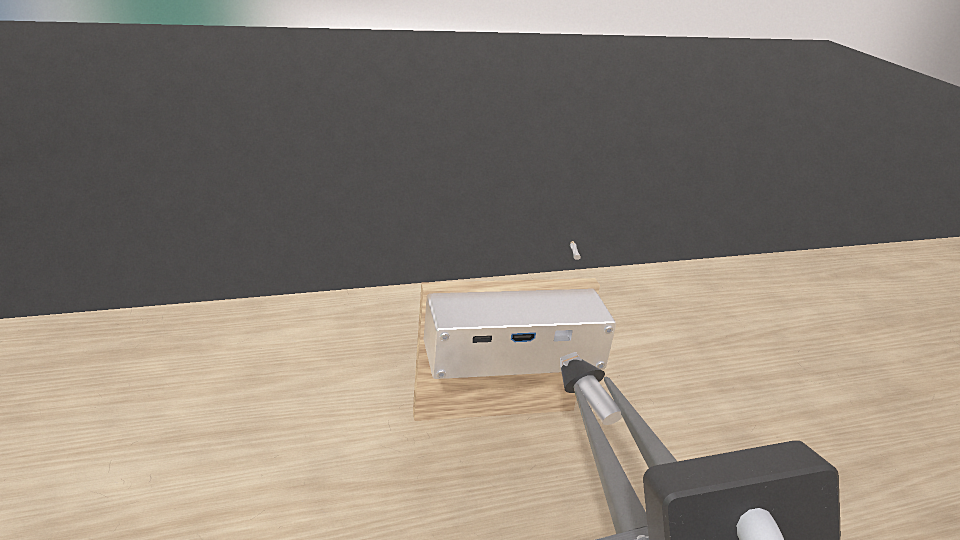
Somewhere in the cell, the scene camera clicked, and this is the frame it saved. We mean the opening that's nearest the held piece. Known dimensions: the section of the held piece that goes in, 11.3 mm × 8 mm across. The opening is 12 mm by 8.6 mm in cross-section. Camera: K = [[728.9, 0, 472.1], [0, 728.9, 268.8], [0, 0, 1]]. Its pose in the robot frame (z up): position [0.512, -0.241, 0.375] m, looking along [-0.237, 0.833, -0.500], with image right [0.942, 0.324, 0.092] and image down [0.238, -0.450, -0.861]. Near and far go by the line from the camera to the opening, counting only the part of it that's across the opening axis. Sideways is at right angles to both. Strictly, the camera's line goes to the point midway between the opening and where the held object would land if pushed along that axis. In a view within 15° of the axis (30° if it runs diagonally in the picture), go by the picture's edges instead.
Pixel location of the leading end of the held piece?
(567, 359)
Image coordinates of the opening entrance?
(563, 335)
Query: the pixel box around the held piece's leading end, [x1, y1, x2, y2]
[559, 351, 575, 366]
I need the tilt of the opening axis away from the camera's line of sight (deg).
40.7°
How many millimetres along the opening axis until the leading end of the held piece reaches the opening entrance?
21 mm
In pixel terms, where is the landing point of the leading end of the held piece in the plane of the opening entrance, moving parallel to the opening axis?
(557, 339)
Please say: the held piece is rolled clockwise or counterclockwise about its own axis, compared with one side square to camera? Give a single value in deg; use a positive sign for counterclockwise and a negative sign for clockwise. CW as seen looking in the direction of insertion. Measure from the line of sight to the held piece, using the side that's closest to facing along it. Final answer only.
-25.5
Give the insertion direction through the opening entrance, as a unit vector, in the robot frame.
[-0.51, 0.86, 0.00]
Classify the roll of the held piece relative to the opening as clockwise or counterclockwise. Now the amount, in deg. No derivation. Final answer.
Counterclockwise, 12.2°
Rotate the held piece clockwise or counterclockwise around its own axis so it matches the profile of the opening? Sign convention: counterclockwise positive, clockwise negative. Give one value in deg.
-12.2
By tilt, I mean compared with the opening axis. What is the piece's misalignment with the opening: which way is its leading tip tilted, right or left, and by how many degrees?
Left, 8.6 degrees
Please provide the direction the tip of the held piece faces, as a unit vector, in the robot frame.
[-0.66, 0.75, 0.03]
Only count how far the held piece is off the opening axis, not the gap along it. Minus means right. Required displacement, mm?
-4 mm
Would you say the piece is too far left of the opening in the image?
Yes
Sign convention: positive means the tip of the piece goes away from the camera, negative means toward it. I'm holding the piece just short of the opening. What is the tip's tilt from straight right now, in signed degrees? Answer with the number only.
-7.2
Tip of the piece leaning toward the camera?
Yes
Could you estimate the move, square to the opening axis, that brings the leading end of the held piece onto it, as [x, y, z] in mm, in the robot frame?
[2.8, 1.7, 2.8]
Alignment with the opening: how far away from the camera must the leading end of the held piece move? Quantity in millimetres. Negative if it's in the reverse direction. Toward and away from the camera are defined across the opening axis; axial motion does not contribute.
-1
